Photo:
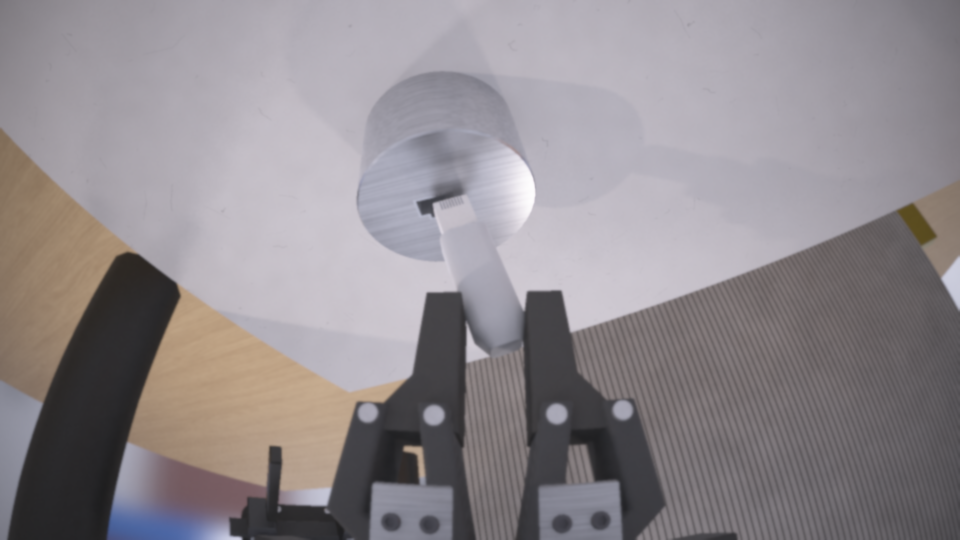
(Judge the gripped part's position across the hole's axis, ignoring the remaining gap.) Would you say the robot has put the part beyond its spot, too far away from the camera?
No
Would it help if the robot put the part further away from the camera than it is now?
Yes
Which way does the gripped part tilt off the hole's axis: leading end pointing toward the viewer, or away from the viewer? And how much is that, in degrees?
5.1° toward
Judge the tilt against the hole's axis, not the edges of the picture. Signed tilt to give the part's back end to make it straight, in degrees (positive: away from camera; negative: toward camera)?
-5.1°
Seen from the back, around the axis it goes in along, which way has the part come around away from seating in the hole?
Clockwise
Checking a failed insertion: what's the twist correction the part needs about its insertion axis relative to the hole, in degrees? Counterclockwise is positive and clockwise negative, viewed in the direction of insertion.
6.9°
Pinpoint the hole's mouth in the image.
[435, 204]
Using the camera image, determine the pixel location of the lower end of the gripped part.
[450, 204]
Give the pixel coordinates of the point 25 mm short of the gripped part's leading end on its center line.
[473, 263]
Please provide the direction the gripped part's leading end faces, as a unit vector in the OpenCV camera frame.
[-0.32, -0.80, 0.51]
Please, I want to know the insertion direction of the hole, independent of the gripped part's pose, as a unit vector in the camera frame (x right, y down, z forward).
[-0.13, -0.79, 0.60]
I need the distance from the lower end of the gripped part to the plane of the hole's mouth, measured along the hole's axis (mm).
3.2
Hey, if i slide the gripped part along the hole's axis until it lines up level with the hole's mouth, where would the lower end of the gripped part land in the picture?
[449, 198]
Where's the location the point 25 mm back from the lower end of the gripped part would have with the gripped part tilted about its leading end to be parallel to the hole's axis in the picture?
[457, 262]
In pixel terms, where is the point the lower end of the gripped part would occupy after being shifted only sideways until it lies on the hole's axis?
[436, 211]
